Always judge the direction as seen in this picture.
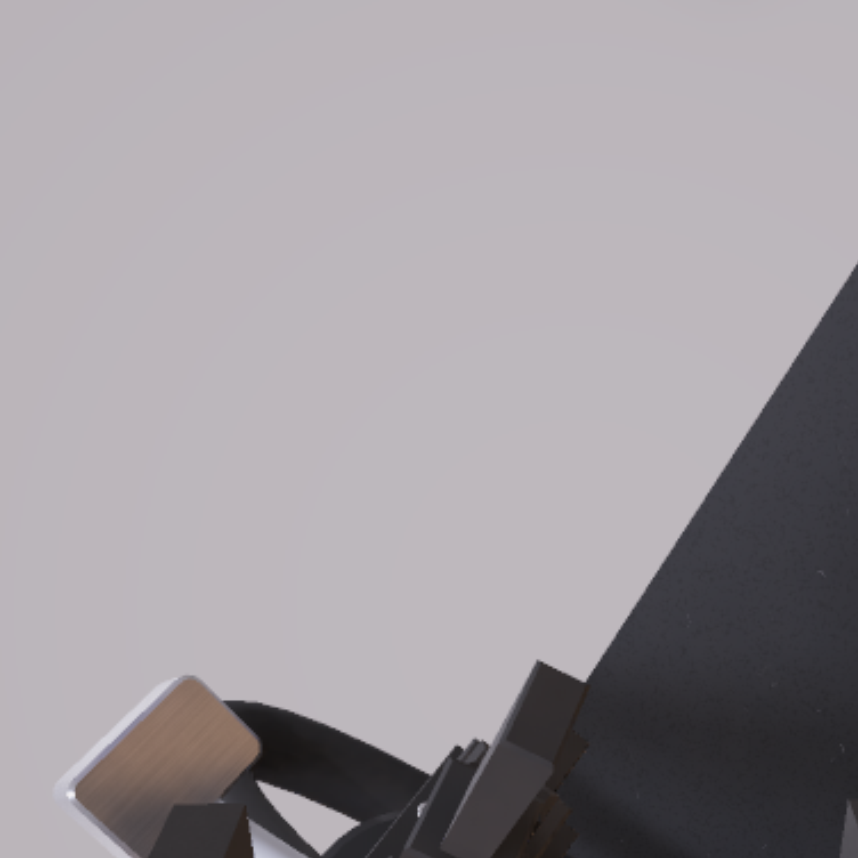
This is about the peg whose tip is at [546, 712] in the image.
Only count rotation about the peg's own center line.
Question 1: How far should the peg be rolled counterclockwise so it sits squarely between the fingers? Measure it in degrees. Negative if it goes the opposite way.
-12
